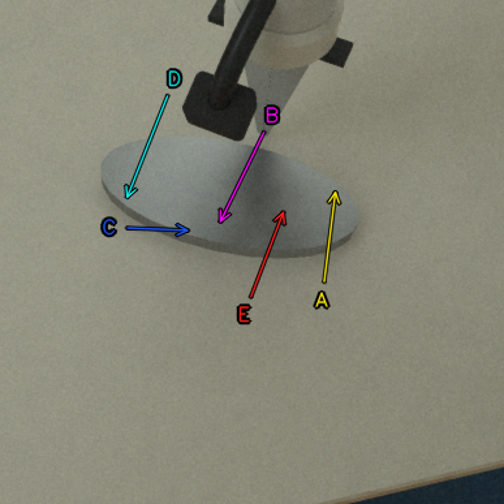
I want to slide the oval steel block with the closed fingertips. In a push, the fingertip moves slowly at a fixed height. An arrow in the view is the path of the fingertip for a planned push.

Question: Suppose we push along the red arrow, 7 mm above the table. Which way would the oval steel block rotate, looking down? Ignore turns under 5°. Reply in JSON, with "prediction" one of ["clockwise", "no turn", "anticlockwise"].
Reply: {"prediction": "anticlockwise"}
